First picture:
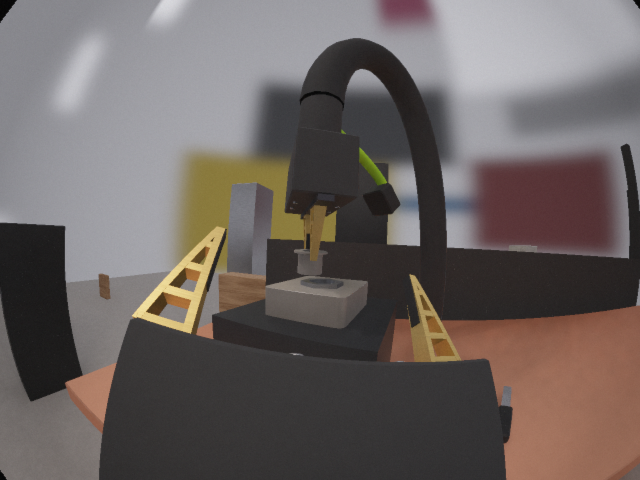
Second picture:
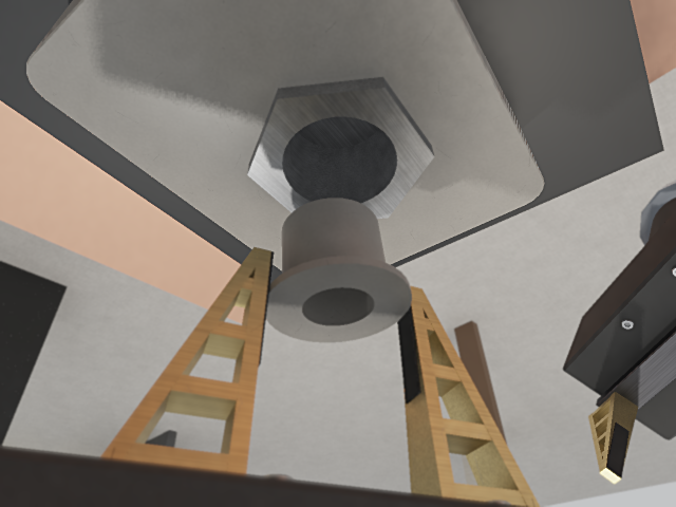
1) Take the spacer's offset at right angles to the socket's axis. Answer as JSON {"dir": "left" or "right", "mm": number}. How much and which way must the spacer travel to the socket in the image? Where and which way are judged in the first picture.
{"dir": "right", "mm": 14}

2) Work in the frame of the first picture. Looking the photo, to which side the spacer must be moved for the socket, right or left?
Right

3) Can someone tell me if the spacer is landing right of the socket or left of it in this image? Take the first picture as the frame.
It's landing left of it.

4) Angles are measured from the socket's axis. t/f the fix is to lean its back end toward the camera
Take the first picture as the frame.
false

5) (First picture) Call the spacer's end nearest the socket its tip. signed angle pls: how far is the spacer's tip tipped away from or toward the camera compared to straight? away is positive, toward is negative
+4°

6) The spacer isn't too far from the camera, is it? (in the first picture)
No, it isn't.

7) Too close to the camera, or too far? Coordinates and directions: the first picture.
Too close.

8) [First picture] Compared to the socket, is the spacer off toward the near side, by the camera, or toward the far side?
Toward the near side, 6 mm.
